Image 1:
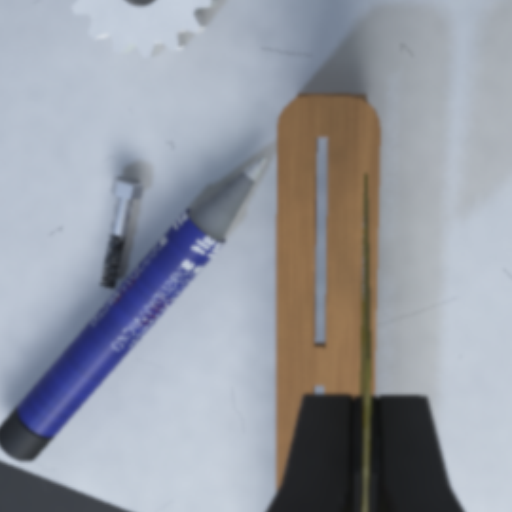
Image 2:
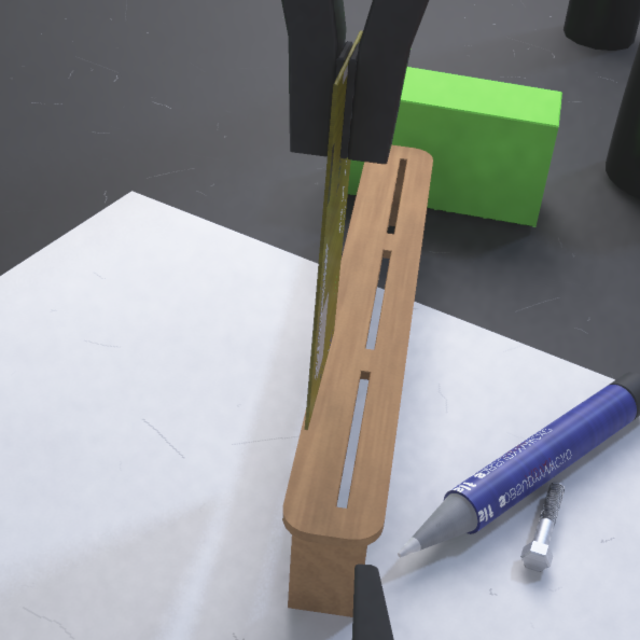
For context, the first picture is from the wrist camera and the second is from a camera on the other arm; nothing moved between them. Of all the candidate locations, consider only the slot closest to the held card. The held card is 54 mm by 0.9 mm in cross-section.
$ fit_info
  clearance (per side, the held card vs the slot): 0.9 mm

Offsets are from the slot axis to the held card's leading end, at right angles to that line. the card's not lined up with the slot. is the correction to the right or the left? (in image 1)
to the left
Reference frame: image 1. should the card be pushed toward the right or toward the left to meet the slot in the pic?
toward the left
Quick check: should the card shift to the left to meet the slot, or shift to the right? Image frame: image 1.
It should shift to the left.
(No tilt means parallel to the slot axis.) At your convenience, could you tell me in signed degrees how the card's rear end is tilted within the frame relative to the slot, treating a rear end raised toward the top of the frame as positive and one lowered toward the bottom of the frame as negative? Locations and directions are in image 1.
-10°
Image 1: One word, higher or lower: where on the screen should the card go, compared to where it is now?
higher
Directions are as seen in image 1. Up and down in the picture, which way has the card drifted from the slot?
Down
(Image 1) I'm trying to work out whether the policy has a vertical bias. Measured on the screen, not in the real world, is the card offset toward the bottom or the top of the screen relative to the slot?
Bottom
